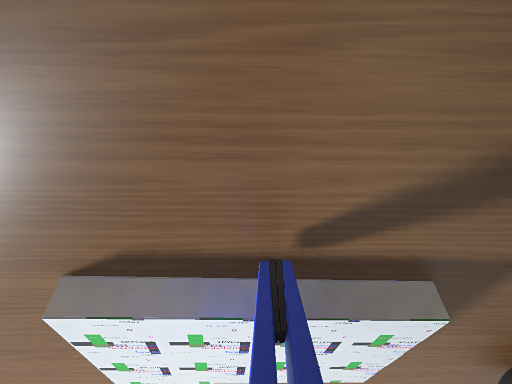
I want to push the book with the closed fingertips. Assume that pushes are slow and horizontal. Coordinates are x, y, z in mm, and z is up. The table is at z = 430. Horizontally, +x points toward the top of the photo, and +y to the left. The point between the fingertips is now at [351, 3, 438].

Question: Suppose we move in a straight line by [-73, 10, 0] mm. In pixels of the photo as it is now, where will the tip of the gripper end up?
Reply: [253, 327]

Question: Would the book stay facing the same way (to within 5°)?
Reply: Yes

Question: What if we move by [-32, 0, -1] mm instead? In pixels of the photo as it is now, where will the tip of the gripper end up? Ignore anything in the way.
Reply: [271, 297]

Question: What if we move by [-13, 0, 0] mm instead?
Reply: [273, 281]
